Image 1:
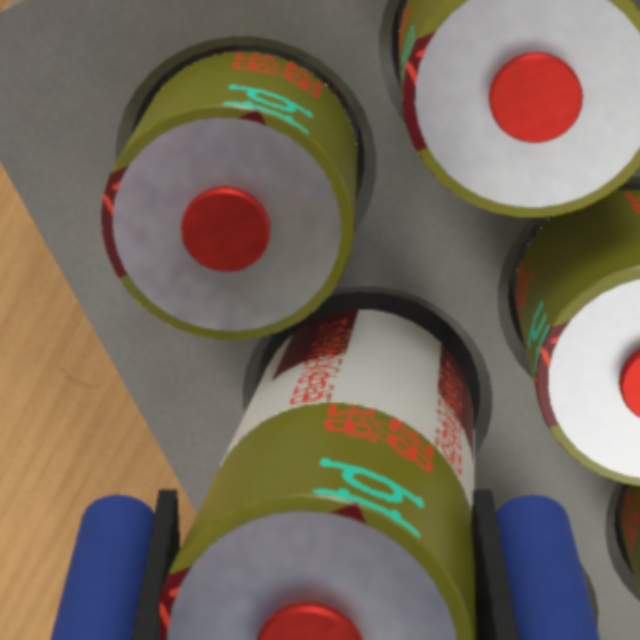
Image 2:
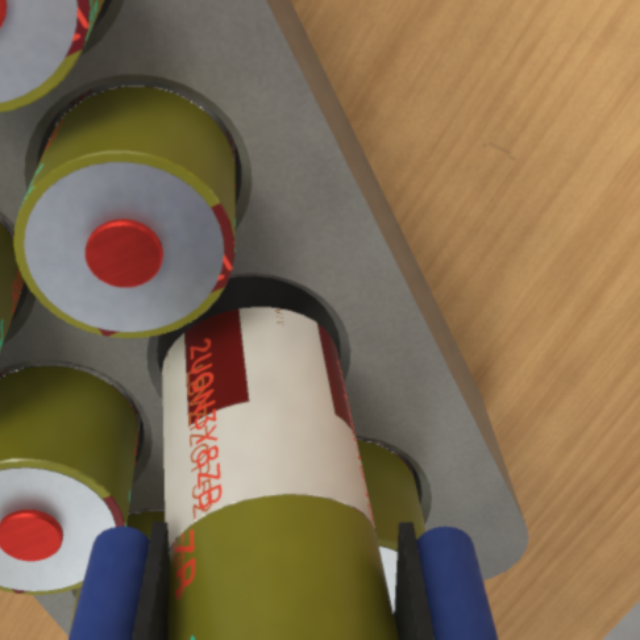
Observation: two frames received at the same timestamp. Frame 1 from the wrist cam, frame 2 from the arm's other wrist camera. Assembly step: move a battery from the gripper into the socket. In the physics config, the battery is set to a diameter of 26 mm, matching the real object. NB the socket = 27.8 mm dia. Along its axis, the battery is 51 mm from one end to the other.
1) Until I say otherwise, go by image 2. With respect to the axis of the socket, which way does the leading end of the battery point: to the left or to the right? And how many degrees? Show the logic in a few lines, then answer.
Leading end at [250, 367]
30 mm back along its center line: [273, 556]
If it were straight, that would be at [254, 528]
The difference has a component of 18.8 px to the right
At about 8.28 px/mm, that's 18.8 / 8.28 = 2.3 mm
Its tail end leans asin(2.3 / 30) = 4° that way, so its leading end points to the left
Answer: Left, 4 degrees
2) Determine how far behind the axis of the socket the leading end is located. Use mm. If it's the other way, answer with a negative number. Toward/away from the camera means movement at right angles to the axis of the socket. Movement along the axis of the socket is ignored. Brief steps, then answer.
Image 2: leading end at [250, 367], socket at [249, 359]
Image 1: leading end at [364, 414], socket at [366, 400]
Let g be the gap along the axis, d the offset away from image 2's camera, and s the offset to the right in image 2
s ≈ 0.2 mm
In image 2 it looks 1.3 mm out along the axis: 0.62 g + 0.79 d = 1.3
In image 1 it looks 1.6 mm out along the axis: 0.52 g - 0.85 d + 0.01 s = 1.6
Solving: g = 2.5 mm, d = -0.3 mm
Answer: -0.3
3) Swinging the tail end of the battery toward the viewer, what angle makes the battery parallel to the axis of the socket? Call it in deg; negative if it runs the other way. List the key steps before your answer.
If it were straight, the battery would be seen about 39° from end-on
It's seen about 49° from end-on
Its tail end leans 49 - 39 = 10° away from the viewer, so its leading end points toward the viewer
Answer: 10
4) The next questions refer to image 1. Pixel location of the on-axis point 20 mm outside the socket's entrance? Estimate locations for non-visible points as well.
[365, 503]
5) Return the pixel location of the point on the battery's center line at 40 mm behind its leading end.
[326, 589]
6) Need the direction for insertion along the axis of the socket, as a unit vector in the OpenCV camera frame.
[0.04, -0.25, 0.97]
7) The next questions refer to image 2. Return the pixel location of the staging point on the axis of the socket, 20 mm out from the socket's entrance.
[250, 455]
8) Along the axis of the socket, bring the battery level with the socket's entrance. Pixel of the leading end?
[250, 357]
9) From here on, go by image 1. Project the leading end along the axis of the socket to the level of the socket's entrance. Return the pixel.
[365, 403]
